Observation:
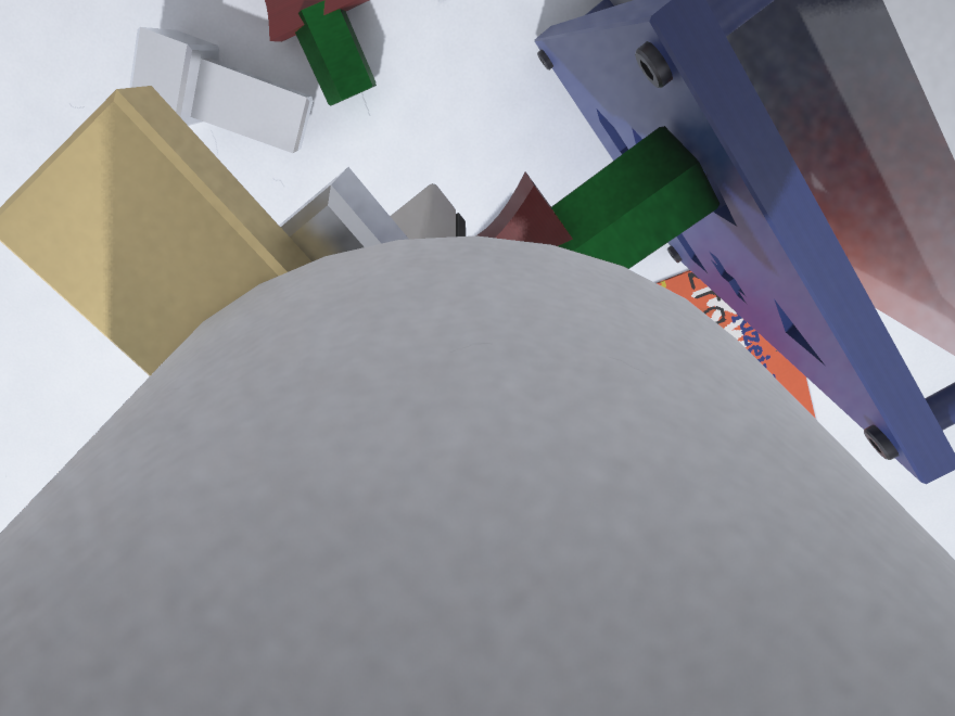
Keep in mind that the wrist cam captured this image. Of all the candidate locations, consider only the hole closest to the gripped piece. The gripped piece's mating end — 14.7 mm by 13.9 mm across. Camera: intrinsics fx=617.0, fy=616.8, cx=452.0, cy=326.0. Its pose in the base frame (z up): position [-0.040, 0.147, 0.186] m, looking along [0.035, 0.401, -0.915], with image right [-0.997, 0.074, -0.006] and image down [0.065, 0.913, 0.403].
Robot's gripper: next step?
Move the gripped piece 0.004 m toward the bottom of the picture and 0.003 m to the far side. Then guide it straight in.

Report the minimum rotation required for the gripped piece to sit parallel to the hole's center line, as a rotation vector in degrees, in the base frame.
[0, 0, 0]

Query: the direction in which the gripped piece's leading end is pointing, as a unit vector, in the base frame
[-0.83, -0.56, 0.00]

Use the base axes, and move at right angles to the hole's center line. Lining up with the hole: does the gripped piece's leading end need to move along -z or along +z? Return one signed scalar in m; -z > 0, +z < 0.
0.001
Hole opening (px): [705, 187]
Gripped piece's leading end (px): [689, 166]
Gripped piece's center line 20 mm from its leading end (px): [577, 246]
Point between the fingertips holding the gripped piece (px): [457, 316]
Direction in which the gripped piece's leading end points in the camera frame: [0.79, -0.56, -0.25]
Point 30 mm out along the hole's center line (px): [543, 299]

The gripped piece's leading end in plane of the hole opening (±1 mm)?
Yes
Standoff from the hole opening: 0.001 m
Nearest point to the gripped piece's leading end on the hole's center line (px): [702, 189]
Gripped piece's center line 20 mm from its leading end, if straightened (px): [577, 246]
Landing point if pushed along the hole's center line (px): [693, 163]
